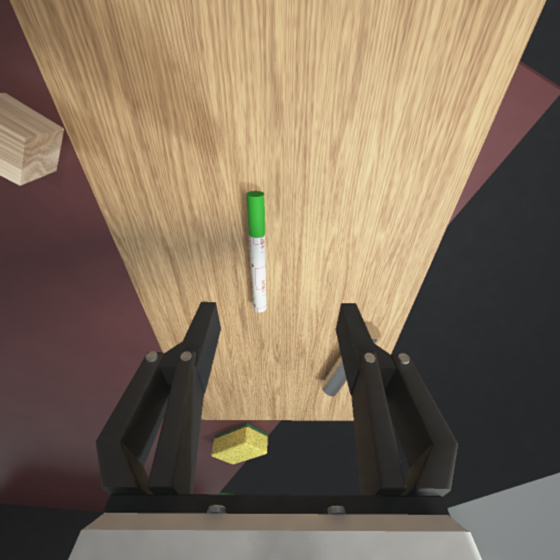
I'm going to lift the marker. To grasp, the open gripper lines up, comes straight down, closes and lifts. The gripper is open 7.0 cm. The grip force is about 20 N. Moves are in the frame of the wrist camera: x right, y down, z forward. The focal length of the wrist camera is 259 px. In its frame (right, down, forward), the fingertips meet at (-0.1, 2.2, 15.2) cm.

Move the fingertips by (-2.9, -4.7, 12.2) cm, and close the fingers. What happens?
It's held firmly, and lifts cleanly.

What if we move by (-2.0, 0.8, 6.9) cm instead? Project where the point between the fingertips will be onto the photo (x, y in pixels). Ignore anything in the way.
(255, 314)
